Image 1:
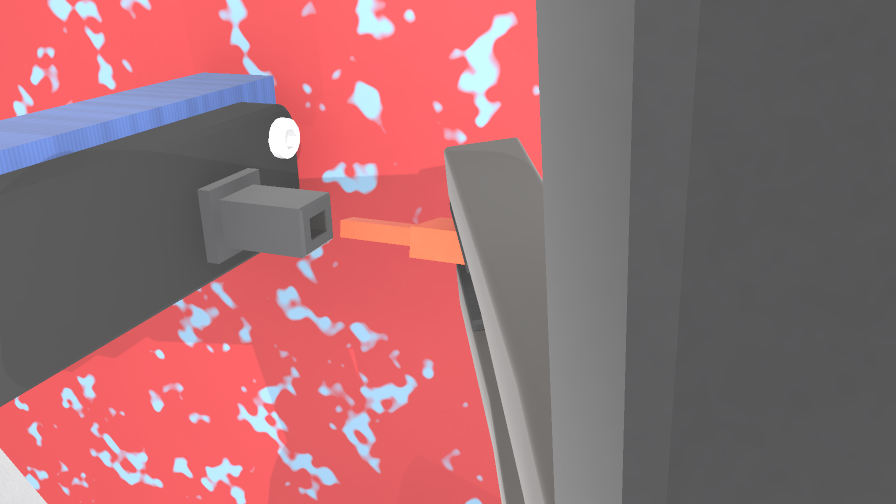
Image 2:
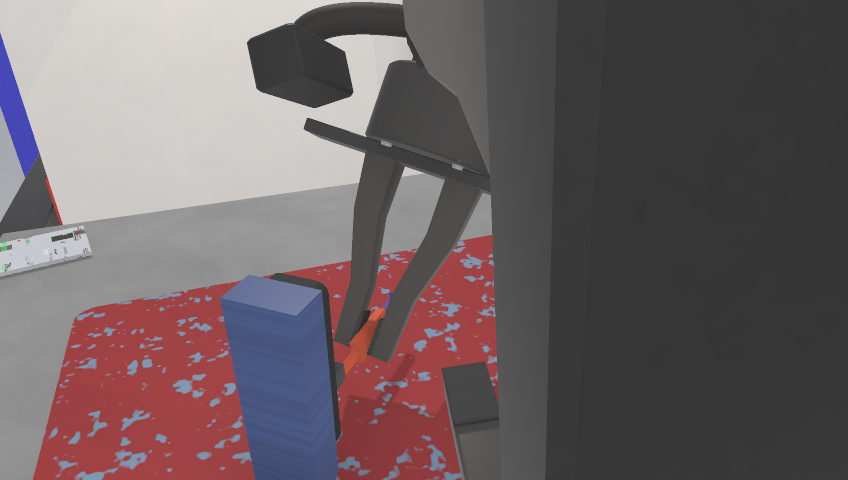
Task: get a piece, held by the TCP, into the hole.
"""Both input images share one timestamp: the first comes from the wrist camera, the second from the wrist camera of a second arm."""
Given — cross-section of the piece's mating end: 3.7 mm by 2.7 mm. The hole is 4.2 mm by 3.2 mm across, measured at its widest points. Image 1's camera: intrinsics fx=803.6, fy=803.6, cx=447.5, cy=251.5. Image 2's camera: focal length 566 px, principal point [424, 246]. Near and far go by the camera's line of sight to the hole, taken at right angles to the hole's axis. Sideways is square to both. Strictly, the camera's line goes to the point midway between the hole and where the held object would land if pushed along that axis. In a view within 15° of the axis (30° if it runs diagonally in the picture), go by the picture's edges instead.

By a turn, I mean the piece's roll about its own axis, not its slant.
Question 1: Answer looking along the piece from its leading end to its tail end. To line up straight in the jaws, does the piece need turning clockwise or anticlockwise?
Clockwise

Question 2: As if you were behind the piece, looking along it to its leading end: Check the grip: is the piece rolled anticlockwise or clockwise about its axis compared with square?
Clockwise
